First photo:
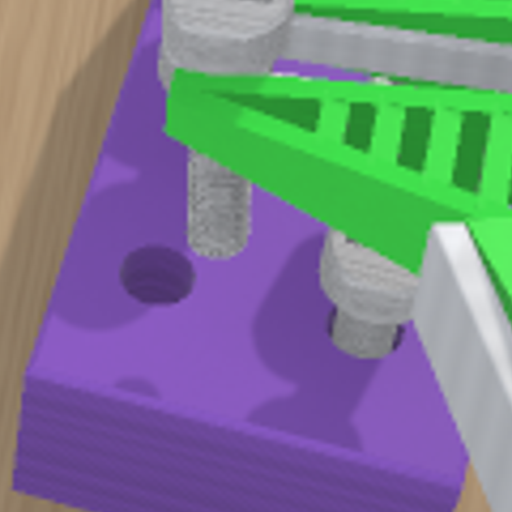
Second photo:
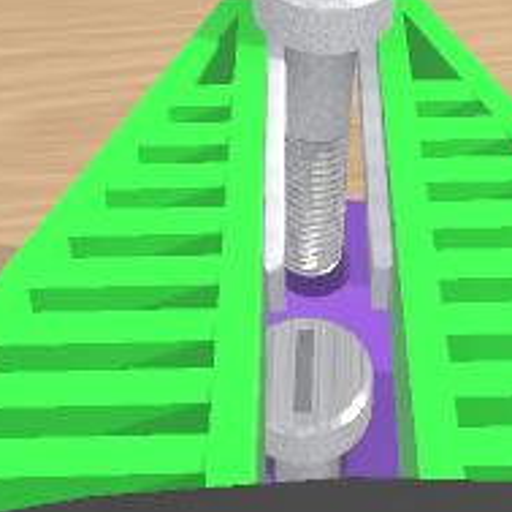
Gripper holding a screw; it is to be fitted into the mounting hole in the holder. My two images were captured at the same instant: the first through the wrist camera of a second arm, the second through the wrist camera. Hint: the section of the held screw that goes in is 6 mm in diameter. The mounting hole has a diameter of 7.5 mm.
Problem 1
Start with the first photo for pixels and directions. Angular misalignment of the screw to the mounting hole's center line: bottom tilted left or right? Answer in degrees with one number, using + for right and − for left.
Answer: 6
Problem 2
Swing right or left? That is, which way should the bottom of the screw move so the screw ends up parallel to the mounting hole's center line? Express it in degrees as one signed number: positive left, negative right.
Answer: 6
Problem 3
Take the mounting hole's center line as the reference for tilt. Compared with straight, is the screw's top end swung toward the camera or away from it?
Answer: The top end is swung away from the camera.
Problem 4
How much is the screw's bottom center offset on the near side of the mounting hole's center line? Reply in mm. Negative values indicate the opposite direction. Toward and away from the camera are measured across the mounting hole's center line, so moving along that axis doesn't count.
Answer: 0.6
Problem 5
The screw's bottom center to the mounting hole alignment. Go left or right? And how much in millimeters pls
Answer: left, 5.0 mm
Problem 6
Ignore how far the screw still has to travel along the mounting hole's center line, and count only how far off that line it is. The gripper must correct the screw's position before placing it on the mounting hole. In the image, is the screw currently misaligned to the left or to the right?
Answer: To the right
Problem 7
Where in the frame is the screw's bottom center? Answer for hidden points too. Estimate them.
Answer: [217, 237]
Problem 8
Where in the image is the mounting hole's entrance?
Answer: [157, 275]
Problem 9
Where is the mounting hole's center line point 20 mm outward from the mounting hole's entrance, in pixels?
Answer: [178, 150]
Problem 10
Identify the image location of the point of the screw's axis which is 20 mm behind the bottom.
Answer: [223, 93]
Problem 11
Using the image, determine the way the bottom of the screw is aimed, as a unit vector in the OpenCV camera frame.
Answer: [0.14, 0.65, 0.74]
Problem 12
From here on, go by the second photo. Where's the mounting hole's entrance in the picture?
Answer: [314, 266]
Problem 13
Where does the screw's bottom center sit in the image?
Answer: [310, 254]
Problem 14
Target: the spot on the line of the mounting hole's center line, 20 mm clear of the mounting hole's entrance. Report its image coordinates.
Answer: [311, 130]
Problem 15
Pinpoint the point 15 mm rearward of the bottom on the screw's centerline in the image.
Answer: [316, 133]
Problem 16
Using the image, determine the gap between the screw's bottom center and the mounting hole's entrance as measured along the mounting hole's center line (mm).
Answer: 8.5 mm
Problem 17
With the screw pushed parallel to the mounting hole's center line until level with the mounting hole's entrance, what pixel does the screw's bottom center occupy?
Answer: [311, 308]
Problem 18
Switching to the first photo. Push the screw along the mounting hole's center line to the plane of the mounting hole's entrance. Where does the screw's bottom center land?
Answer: [207, 288]
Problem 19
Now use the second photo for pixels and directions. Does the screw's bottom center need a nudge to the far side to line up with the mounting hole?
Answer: yes
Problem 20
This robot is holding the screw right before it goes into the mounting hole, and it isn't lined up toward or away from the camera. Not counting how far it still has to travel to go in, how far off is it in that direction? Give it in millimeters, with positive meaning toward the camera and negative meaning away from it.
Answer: +5.0 mm
